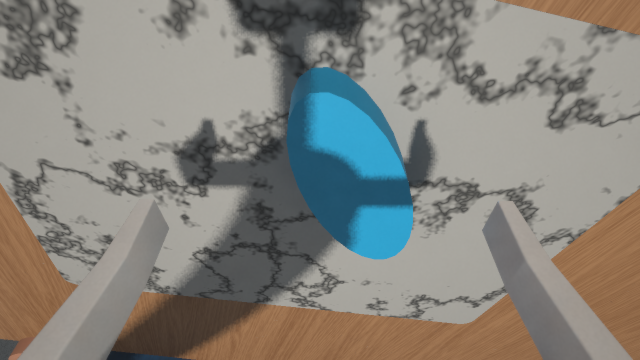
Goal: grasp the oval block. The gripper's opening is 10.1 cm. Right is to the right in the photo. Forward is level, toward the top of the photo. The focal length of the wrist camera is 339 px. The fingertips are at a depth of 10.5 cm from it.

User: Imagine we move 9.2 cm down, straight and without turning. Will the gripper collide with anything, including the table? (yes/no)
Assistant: yes

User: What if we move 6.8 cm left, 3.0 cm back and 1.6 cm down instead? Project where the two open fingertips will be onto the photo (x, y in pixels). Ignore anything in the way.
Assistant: (32, 230) and (279, 231)

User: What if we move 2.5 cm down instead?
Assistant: (185, 161) and (466, 162)
